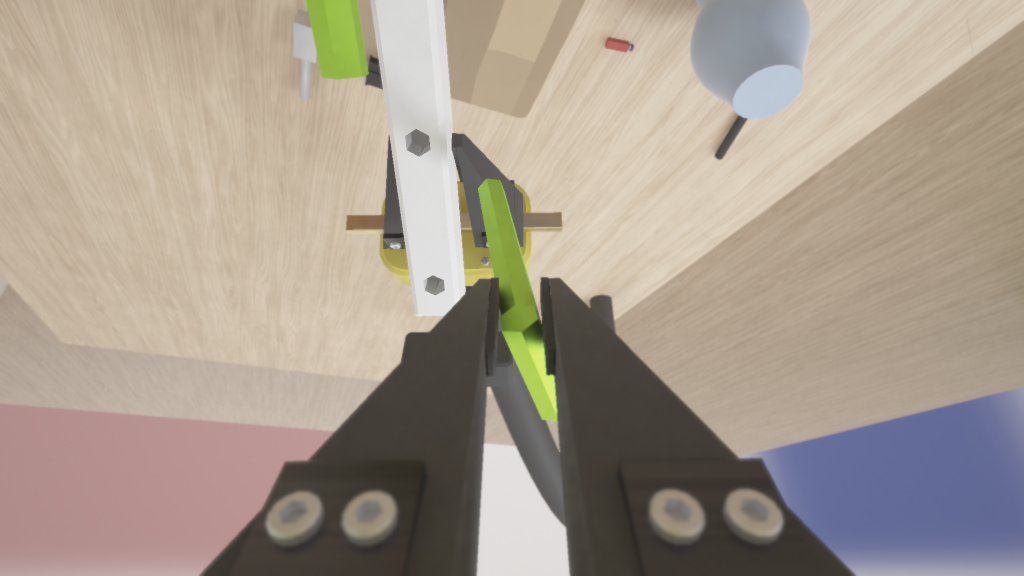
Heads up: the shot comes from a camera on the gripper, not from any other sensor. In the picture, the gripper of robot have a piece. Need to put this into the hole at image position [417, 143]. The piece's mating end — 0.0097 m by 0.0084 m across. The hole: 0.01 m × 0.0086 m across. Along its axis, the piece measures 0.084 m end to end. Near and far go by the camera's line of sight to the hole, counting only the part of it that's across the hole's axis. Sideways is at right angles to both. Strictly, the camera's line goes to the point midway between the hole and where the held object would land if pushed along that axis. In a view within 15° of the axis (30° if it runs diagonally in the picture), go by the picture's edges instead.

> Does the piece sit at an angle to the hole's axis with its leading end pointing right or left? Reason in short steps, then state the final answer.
Leading end at x=491, y=189
50 mm back along its center line: x=508, y=265
If it were straight, that would be at x=483, y=253
The difference has a component of 28.6 px right
At about 3.64 px/mm, that's 28.6 / 3.64 = 7.9 mm
Its back end leans asin(7.9 / 50) = 9° that way, so its leading end points left
Answer: Left
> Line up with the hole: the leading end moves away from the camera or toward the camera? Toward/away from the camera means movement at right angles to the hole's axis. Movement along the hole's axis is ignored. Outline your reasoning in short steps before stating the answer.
Leading end at x=491, y=189, hole at x=417, y=143
Gap along the axis ≈ 8.8 mm
Pushed straight in, it lands at x=492, y=181
Its miss has a component of 8.6 px away from the camera
Scale that way ≈ 2.66 px/mm
Offset = 8.6 / 2.66 = 3.2 mm
Answer: Toward
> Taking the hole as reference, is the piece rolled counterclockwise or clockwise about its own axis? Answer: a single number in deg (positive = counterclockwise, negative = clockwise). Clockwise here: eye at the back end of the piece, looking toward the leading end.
17
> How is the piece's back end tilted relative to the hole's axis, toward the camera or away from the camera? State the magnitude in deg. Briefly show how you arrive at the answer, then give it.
Leading end at x=491, y=189
50 mm back along its center line: x=508, y=265
If it were straight, that would be at x=483, y=253
The difference has a component of 3.5 px away from the camera
At about 3.29 px/mm, that's 3.5 / 3.29 = 1.1 mm
Its back end leans asin(1.1 / 50) = 1° that way, so its leading end points toward the camera
Answer: Away, 1°
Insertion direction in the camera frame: [0.01, -0.51, 0.86]
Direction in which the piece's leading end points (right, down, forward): [-0.13, -0.58, 0.81]
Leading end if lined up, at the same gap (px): x=413, y=149
